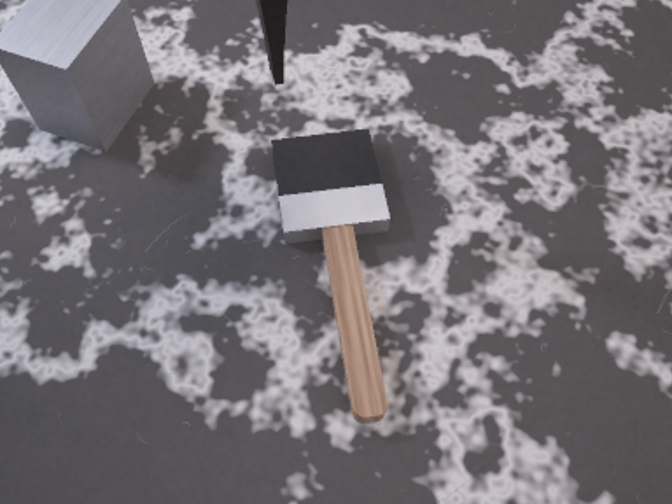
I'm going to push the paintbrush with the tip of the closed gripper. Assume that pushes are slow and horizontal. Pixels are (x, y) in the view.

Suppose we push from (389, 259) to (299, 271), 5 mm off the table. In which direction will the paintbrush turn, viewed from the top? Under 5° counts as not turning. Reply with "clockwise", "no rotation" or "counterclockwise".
clockwise

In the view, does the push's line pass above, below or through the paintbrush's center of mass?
Below it

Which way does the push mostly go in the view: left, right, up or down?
left
